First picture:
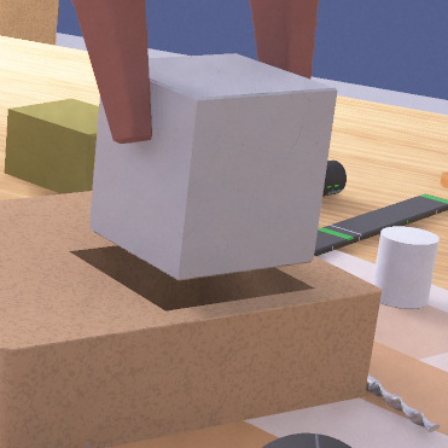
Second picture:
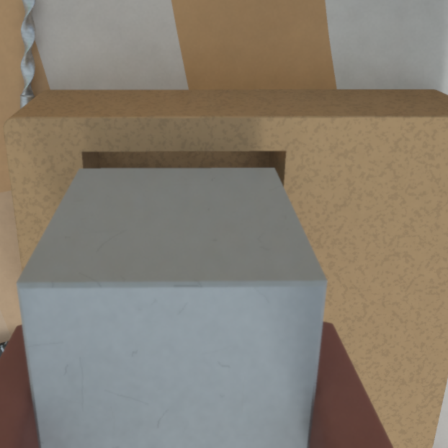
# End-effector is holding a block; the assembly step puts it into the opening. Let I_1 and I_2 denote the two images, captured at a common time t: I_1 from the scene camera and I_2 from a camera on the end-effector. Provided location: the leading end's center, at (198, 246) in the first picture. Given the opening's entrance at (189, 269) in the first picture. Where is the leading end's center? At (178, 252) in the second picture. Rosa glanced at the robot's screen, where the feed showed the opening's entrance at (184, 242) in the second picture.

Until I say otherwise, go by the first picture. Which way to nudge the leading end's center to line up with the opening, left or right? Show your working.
Leading end at (198, 246), opening at (189, 269)
Gap along the axis ≈ 7.3 mm
Pushed straight in, it lands at (196, 269)
Its miss has a component of 6.6 px right
Scale that way ≈ 3.45 px/mm
Offset = 6.6 / 3.45 = 1.9 mm
=> left
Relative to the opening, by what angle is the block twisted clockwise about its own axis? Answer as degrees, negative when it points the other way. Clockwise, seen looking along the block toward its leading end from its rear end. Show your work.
Across its leading end, its midline runs from (133, 254) to (261, 238)
Matched to the opening, that would run from (133, 254) to (261, 238)
So it's rolled about 0°
=> 0
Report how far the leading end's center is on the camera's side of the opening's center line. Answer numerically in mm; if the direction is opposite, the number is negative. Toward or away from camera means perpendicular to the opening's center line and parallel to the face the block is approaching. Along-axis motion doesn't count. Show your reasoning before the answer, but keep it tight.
The first picture: leading end at (198, 246), opening at (189, 269)
The second picture: leading end at (178, 252), opening at (184, 242)
Let g be the gap along the axis, d the offset away from the first picture's camera, and s the offset to the right in the first picture
s ≈ 1.9 mm
In the first picture it looks 7.0 mm out along the axis: 0.94 g + 0.33 d = 7.0
In the second picture it looks -1.7 mm across the axis (right is positive): -0.6 d - 0.8 s = -1.7
Solving: g = 7.3 mm, d = 0.3 mm
=> -0.3
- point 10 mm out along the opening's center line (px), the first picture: (193, 237)
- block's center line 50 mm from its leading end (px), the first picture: (218, 75)
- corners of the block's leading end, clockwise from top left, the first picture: (91, 230), (216, 216), (309, 262), (178, 280)
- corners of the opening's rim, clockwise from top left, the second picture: (81, 151), (286, 150), (274, 321), (94, 322)
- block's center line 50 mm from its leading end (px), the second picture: (174, 403)
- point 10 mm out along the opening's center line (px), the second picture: (184, 261)
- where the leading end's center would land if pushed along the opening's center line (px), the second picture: (178, 239)
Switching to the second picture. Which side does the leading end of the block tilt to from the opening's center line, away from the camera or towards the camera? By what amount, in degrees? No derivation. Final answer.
0°
